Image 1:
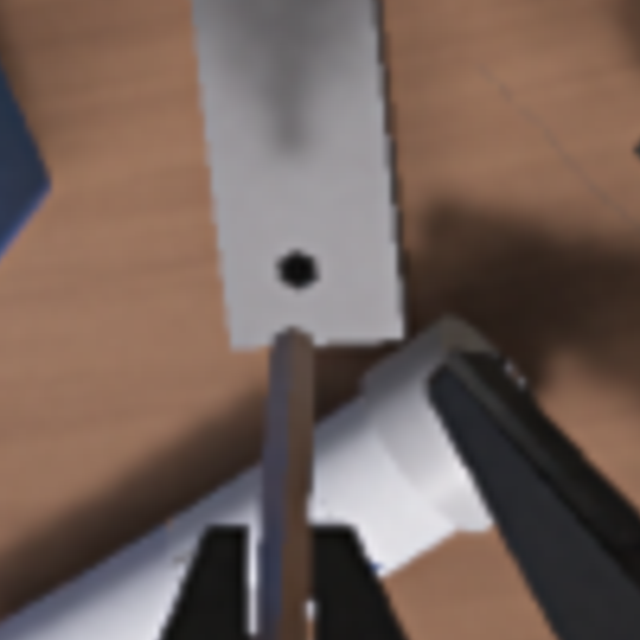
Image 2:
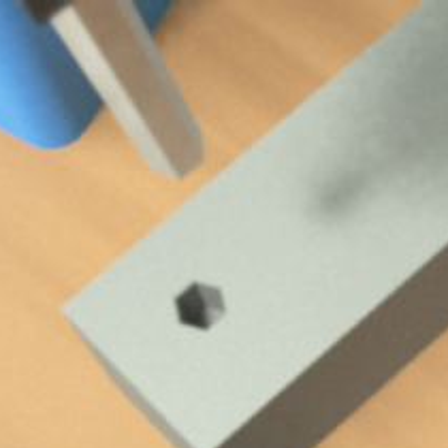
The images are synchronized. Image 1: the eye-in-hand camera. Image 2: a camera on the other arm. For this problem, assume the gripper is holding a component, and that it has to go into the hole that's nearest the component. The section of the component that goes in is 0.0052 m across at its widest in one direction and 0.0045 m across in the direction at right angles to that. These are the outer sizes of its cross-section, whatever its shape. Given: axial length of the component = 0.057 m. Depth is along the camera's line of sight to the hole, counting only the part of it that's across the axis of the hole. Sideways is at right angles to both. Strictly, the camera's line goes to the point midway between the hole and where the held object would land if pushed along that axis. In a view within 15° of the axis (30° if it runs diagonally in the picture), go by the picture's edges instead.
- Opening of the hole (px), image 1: [297, 270]
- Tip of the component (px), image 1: [292, 344]
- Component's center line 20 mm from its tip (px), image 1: [288, 451]
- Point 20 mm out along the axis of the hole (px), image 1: [281, 337]
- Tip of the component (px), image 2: [176, 151]
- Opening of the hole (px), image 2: [200, 304]
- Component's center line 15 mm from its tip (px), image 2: [121, 58]
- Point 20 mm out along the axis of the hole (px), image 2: [154, 205]
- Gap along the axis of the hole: 28.2 mm
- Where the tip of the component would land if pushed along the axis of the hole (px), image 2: [236, 302]
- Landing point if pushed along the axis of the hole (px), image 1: [313, 248]

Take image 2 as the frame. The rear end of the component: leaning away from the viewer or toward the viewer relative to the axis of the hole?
Toward

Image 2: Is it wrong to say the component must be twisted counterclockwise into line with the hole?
No

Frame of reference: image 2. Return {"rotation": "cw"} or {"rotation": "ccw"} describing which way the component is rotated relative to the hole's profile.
{"rotation": "cw"}

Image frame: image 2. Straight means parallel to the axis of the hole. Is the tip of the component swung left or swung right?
It's swung right.

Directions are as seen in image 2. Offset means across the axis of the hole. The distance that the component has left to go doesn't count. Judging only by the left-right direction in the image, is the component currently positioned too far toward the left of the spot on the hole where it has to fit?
No

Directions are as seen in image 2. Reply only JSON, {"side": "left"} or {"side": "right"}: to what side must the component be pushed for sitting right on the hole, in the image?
{"side": "left"}
